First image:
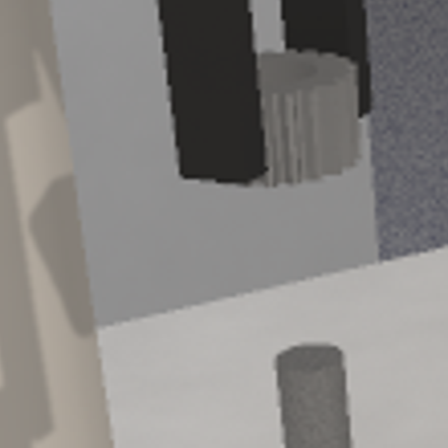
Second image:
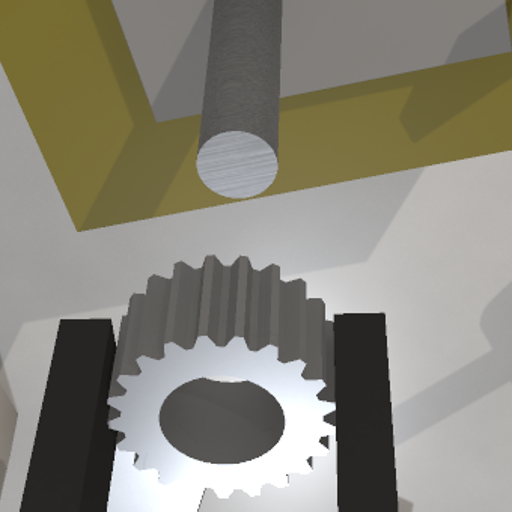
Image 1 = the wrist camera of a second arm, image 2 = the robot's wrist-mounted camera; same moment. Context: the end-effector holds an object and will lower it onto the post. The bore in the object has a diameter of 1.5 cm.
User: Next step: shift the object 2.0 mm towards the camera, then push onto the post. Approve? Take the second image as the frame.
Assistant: Yes. It's already straight, so go ahead.
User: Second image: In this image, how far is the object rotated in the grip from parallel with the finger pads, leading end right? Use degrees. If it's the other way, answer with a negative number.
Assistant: 0
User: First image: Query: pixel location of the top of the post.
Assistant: (309, 357)
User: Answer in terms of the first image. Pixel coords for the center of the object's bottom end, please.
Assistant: (278, 160)
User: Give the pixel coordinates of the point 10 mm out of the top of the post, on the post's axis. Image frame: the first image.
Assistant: (304, 303)
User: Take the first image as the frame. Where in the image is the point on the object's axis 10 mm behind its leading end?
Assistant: (273, 101)
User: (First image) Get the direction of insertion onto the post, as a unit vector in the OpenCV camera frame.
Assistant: [0.08, 0.89, 0.44]
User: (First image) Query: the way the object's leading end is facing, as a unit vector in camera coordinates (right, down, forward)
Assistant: [0.06, 0.89, 0.45]
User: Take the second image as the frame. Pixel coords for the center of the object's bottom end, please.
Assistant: (228, 339)
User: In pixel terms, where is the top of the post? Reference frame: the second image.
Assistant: (237, 165)
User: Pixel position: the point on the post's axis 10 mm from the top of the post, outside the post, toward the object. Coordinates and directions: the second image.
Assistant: (234, 206)
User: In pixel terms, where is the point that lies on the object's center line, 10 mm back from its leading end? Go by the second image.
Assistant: (224, 394)
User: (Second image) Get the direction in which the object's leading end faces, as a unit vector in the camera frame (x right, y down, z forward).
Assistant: [0.00, -0.67, 0.74]
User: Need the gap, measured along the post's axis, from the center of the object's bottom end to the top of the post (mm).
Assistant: 35.4 mm
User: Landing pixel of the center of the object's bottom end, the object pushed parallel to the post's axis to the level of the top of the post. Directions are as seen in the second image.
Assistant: (238, 176)
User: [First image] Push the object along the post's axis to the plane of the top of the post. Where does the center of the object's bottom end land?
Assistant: (298, 356)
